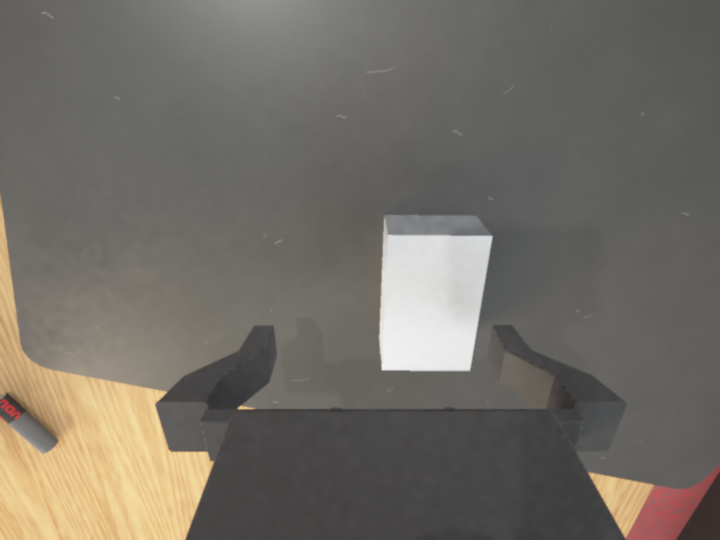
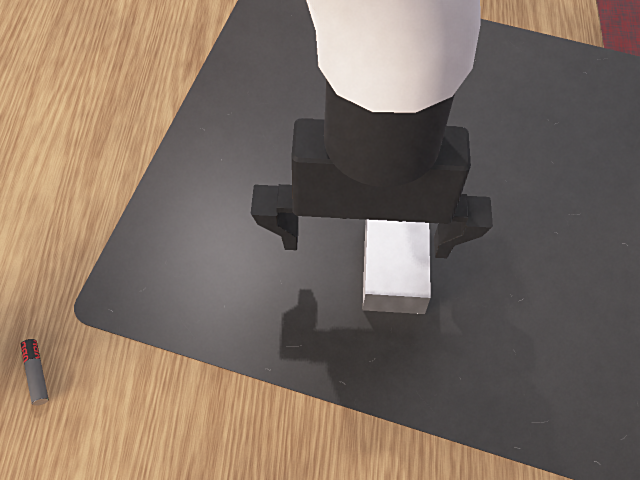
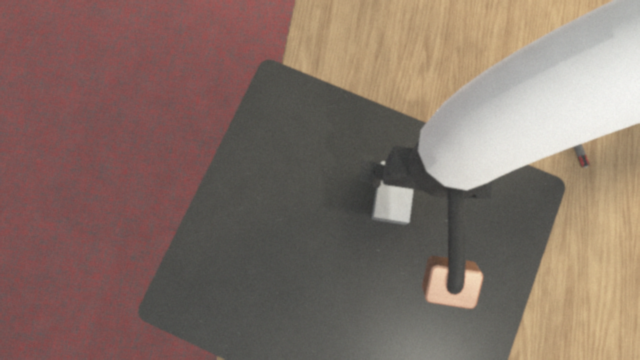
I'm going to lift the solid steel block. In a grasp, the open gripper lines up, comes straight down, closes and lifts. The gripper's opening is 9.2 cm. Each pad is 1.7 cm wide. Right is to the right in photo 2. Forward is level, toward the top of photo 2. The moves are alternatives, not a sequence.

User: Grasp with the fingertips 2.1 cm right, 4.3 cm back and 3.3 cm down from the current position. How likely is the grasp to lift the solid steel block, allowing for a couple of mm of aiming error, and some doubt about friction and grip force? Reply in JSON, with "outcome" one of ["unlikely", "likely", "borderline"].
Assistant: {"outcome": "unlikely"}

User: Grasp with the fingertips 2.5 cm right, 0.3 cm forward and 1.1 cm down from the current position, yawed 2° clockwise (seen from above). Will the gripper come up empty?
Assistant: Yes.

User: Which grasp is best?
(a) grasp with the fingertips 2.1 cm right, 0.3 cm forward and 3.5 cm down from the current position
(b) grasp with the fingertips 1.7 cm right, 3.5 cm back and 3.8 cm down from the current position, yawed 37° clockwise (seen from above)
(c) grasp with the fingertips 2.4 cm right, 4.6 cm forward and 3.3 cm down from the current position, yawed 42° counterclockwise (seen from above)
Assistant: (a)

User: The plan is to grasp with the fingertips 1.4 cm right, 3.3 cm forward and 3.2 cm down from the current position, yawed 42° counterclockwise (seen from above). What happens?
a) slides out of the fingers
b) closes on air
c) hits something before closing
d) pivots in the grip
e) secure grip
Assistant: a

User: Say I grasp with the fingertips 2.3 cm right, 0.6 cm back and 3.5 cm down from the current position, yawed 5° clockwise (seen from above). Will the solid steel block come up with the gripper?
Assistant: Yes.

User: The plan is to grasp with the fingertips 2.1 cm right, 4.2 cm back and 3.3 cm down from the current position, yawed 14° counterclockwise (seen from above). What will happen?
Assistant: It slips out as the fingers close.

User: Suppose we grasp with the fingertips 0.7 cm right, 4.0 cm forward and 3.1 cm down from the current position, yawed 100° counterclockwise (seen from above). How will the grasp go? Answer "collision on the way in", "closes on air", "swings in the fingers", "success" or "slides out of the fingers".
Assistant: collision on the way in

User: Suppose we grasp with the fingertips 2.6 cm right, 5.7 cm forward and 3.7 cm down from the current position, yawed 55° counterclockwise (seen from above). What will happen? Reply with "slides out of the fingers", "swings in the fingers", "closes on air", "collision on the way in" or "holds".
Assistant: collision on the way in
